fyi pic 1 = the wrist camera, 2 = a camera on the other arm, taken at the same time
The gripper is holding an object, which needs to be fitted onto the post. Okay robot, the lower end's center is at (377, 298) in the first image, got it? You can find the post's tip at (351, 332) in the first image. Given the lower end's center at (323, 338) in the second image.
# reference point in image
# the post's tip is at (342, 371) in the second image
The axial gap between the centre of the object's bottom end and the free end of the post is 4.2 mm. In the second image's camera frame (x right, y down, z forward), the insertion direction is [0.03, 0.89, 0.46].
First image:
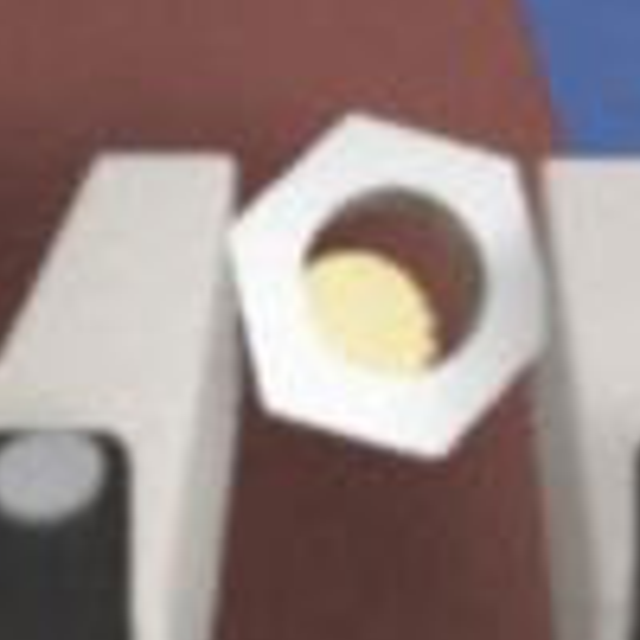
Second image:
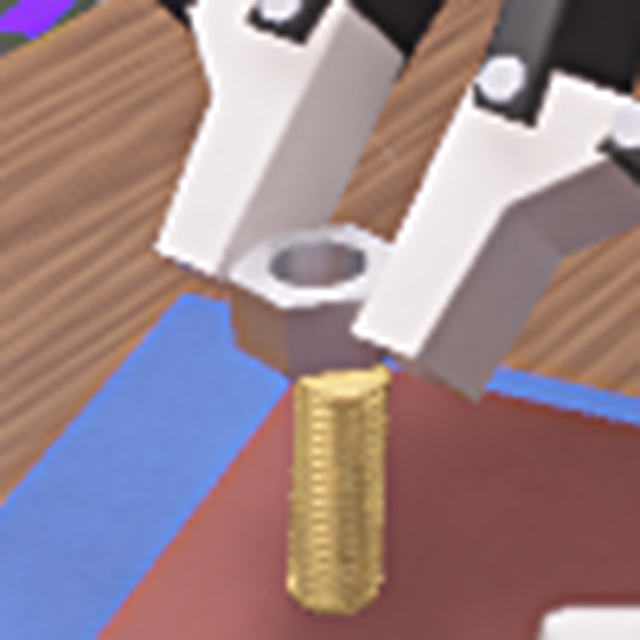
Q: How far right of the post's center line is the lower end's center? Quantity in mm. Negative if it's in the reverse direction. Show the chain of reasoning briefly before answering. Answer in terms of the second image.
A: Lower end at (323, 338), post at (342, 371)
Gap along the axis ≈ 4.2 mm
Pushed straight on, it lands at (322, 372)
Its miss has a component of 20.8 px left
Scale that way ≈ 9.7 px/mm
Offset = 20.8 / 9.7 = 2.1 mm
Answer: -2.1

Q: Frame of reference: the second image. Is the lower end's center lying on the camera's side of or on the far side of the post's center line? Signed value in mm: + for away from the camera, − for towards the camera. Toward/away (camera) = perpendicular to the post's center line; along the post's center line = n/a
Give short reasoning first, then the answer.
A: Lower end at (323, 338), post at (342, 371)
Gap along the axis ≈ 4.2 mm
Pushed straight on, it lands at (322, 372)
Its miss has a component of 1.7 px towards the camera
Scale that way ≈ 5.29 px/mm
Offset = 1.7 / 5.29 = 0.3 mm
Answer: -0.3

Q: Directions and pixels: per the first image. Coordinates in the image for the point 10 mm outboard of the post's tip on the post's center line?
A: (348, 313)

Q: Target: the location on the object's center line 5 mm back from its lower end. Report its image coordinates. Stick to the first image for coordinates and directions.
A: (386, 288)

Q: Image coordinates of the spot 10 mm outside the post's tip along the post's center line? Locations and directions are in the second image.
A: (346, 289)

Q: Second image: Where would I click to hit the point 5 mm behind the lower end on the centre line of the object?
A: (320, 295)

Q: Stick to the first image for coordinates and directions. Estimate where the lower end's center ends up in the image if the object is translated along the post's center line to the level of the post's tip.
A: (377, 306)
